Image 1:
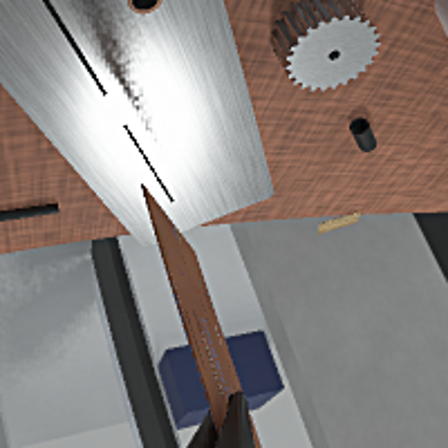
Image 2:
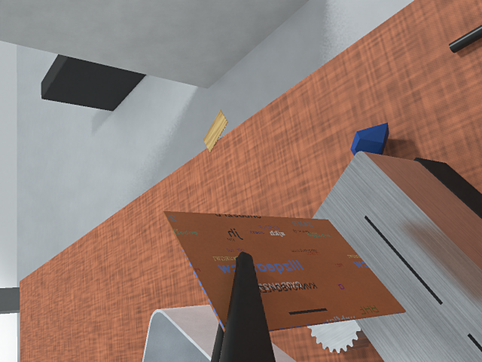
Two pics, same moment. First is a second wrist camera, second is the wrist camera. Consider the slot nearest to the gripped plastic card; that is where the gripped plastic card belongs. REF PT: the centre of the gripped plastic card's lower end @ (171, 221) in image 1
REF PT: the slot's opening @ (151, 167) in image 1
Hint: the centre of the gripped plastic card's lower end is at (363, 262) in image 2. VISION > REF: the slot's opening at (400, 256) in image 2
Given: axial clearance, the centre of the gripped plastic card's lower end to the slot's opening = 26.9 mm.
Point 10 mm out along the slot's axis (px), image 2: (387, 257)

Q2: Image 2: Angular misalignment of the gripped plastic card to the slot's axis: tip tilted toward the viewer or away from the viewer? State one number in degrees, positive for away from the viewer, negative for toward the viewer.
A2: 0
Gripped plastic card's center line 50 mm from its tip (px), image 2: (275, 264)
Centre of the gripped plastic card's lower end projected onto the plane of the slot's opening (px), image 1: (152, 164)
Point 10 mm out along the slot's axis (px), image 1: (157, 187)

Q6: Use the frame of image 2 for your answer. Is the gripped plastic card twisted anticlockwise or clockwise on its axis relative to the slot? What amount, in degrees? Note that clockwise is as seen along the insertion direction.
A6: Anticlockwise, 2°

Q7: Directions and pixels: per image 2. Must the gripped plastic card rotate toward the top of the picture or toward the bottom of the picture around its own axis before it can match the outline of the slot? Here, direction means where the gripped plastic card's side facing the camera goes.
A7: Down
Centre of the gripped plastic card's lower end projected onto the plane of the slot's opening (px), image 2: (401, 260)
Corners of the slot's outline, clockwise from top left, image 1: (122, 126), (127, 124), (174, 200), (170, 201)

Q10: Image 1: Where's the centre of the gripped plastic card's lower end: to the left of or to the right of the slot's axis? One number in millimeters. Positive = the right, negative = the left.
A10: +0.9

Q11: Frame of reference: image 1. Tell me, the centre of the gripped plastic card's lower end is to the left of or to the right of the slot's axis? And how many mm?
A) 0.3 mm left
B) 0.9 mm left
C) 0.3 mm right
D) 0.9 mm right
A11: D
